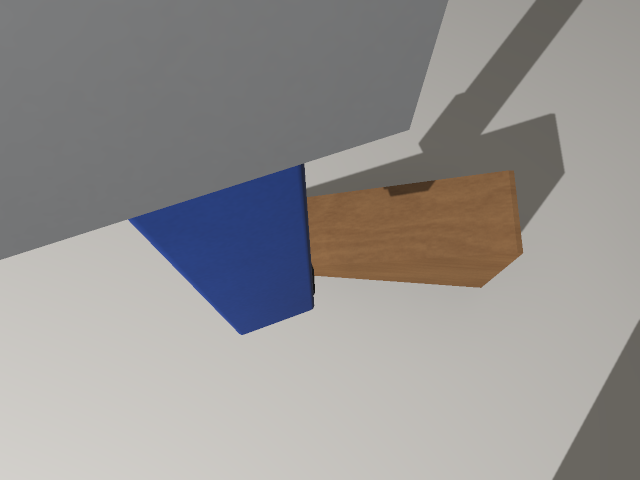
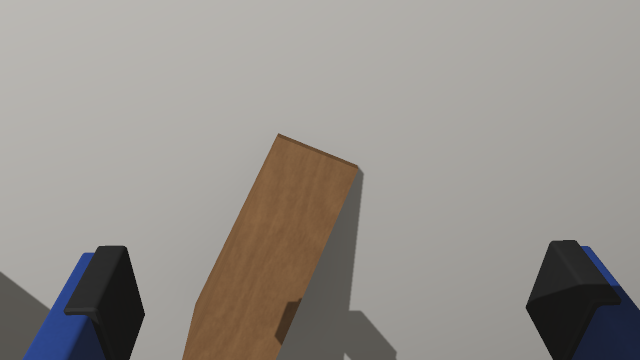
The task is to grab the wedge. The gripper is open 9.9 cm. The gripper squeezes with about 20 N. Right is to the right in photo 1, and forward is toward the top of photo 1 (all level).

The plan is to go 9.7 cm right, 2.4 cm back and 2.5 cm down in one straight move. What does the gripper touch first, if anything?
Nothing
